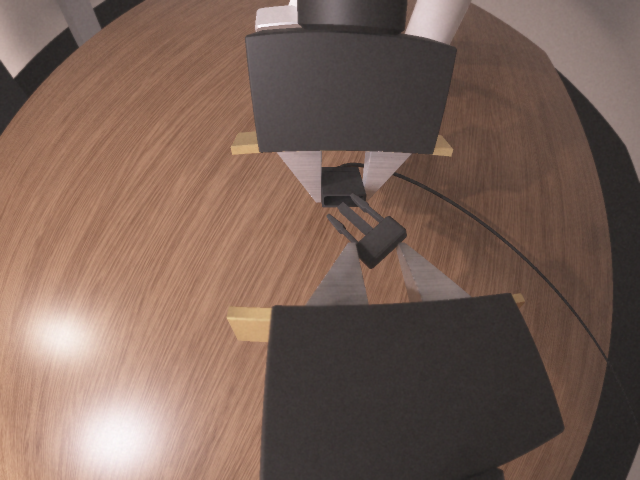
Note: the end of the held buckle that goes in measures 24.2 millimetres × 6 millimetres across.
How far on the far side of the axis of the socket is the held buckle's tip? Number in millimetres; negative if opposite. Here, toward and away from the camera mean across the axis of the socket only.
-2.6

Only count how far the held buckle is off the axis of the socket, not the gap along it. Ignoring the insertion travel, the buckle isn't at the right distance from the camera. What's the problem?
It's too close to the camera.

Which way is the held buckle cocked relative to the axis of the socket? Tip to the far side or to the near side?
near side

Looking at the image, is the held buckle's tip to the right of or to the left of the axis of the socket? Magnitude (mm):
left, 2.4 mm

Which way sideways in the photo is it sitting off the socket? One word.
left

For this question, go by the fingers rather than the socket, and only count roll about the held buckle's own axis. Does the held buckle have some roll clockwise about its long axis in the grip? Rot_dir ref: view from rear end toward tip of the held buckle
no

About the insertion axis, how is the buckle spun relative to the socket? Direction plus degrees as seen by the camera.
CCW 26°

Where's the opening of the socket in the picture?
(344, 200)

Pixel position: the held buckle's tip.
(341, 206)

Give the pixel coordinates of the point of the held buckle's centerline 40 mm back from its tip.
(386, 247)

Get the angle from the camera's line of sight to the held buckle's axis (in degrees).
53°

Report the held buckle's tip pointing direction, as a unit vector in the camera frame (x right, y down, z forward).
[-0.55, -0.60, 0.57]

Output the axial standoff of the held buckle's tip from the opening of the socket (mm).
9.0 mm

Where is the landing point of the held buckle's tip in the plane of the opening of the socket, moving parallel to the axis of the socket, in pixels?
(339, 198)
